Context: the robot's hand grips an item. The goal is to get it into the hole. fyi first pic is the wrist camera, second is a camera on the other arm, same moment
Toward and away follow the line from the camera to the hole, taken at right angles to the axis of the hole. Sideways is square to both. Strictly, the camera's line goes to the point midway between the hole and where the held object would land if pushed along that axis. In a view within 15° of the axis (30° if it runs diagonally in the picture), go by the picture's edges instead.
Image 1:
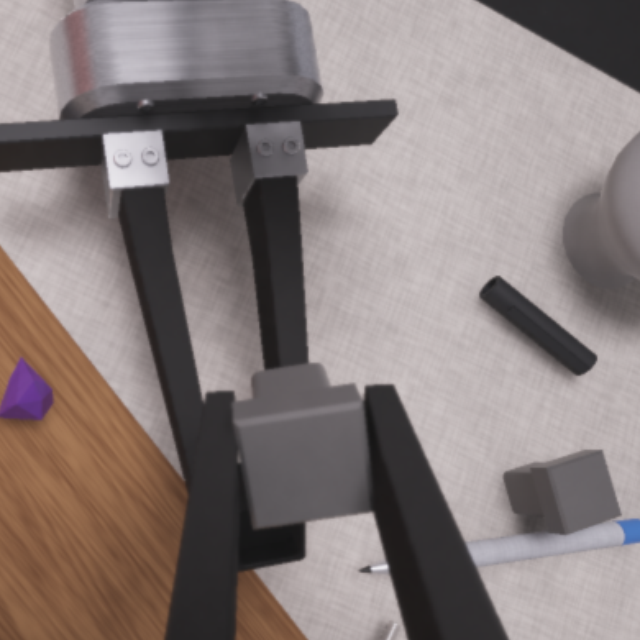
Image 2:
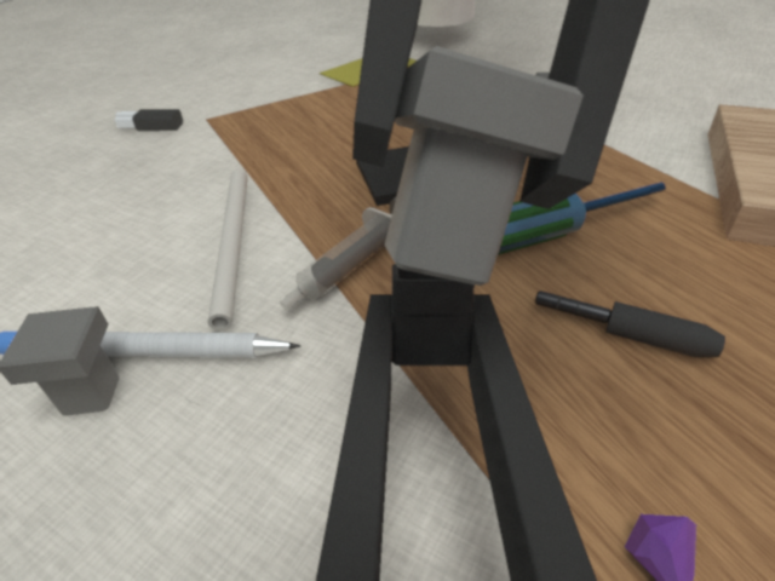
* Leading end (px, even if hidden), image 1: (291, 399)
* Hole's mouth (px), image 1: (269, 534)
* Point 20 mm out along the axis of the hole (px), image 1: (292, 578)
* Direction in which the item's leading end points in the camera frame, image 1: [0.02, -0.37, 0.93]
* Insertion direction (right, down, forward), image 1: [-0.22, -0.36, 0.91]
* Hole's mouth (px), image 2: (430, 271)
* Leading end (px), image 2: (432, 266)
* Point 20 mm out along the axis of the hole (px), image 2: (432, 199)
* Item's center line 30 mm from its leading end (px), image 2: (478, 103)
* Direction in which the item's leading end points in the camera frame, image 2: [-0.24, 0.94, 0.25]
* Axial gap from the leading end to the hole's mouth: 11.0 mm
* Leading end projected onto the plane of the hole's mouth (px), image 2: (431, 322)
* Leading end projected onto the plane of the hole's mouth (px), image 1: (277, 382)
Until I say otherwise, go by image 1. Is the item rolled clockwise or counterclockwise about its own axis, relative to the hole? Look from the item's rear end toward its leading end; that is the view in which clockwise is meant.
Counterclockwise
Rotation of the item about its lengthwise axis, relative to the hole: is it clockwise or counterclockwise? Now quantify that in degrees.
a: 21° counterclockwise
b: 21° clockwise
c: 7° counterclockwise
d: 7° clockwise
c
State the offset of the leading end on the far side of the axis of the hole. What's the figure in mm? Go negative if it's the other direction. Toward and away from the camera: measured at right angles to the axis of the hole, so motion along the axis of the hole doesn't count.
-38.8
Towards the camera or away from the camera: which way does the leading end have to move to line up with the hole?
Away
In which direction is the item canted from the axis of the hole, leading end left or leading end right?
Right
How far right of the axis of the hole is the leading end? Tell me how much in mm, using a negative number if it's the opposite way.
23.8
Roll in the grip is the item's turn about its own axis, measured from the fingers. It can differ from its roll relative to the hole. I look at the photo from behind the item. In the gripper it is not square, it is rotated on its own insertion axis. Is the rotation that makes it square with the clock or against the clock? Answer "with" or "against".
with
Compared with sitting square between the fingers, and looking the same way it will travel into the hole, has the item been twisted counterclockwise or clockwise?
counterclockwise
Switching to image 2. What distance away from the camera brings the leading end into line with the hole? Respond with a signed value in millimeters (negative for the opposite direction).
45.5
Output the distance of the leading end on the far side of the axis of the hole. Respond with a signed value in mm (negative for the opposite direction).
-45.5
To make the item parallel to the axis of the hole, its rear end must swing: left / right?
Left
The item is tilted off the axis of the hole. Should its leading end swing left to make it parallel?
No
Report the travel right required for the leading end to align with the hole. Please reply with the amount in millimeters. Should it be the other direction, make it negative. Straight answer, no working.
-0.5
